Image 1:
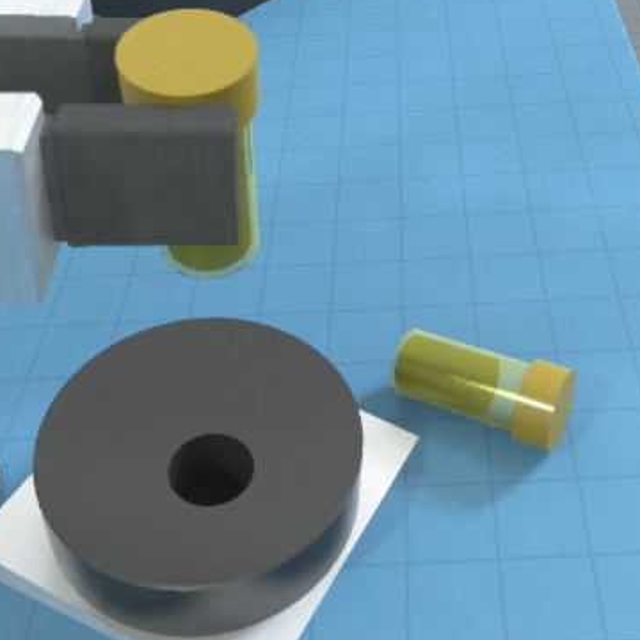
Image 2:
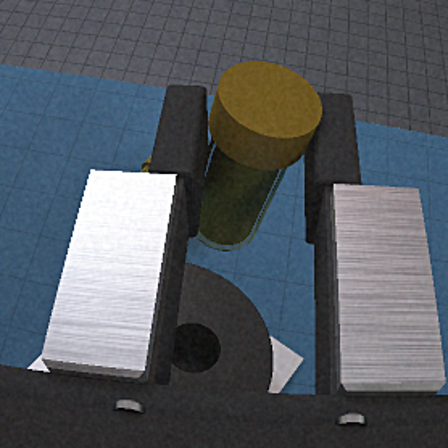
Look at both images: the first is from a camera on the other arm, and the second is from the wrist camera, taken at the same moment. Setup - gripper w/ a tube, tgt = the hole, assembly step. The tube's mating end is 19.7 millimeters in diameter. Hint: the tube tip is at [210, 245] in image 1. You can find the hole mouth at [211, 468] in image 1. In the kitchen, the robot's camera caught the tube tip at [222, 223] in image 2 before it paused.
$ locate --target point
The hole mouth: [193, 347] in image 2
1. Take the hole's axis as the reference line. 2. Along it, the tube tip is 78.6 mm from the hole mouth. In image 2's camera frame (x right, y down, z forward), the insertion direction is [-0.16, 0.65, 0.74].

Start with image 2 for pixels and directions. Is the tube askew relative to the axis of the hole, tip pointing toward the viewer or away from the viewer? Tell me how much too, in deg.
away, 1°
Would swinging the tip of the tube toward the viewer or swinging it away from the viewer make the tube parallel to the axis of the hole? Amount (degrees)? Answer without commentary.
toward, 1°
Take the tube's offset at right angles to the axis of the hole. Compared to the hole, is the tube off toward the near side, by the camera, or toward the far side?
Toward the far side, 3.8 mm.
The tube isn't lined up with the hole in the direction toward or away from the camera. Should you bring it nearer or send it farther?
Nearer
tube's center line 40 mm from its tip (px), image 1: [192, 94]
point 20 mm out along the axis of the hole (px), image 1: [207, 420]
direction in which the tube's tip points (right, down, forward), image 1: [-0.06, 0.70, 0.72]
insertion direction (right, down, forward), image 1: [-0.07, 0.75, 0.66]
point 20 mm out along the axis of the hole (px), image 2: [198, 325]
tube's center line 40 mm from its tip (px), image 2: [259, 127]
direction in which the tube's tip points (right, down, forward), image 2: [-0.23, 0.62, 0.75]
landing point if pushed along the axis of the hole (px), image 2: [194, 338]
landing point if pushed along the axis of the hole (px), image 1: [226, 468]
